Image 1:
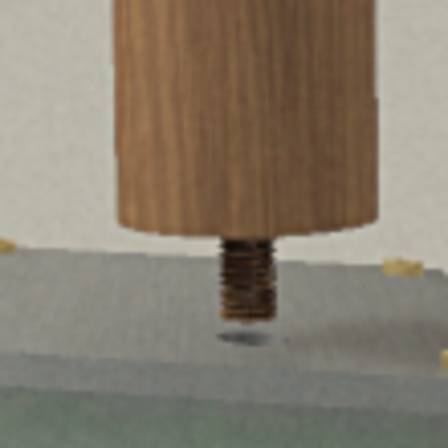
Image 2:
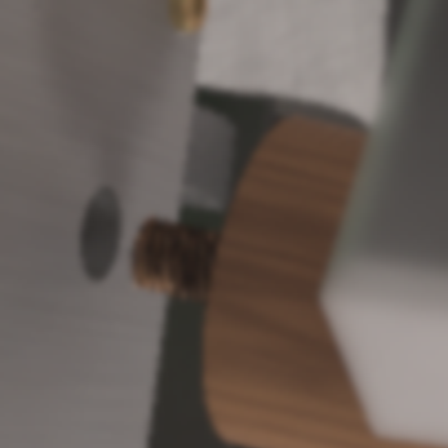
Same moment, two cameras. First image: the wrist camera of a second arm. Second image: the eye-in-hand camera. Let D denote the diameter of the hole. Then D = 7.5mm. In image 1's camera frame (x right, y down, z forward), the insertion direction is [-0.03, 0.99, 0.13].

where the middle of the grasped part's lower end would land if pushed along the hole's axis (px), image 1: (247, 342)
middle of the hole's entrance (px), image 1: (253, 338)
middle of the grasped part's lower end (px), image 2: (145, 251)
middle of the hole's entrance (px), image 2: (101, 234)

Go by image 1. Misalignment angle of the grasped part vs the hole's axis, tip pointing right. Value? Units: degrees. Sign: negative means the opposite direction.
4

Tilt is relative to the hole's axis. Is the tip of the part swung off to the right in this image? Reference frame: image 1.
Yes.
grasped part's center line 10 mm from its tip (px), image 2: (266, 280)
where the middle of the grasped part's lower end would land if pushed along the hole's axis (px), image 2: (113, 246)

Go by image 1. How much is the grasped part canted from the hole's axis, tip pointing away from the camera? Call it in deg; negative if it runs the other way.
1

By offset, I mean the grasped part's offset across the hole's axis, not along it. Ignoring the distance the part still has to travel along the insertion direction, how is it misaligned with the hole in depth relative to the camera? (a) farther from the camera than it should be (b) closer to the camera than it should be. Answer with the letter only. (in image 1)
b
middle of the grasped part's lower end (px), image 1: (248, 317)
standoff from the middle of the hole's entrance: 3 mm
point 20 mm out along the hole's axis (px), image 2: (351, 274)
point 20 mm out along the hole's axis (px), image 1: (264, 145)

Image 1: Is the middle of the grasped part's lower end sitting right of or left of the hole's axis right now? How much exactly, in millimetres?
1 mm left

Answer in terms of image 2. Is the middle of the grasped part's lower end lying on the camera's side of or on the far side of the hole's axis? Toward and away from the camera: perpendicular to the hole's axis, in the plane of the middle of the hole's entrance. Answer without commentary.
far side

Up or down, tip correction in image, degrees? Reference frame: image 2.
Down 4°

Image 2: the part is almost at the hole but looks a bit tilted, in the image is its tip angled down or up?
its tip is angled up.
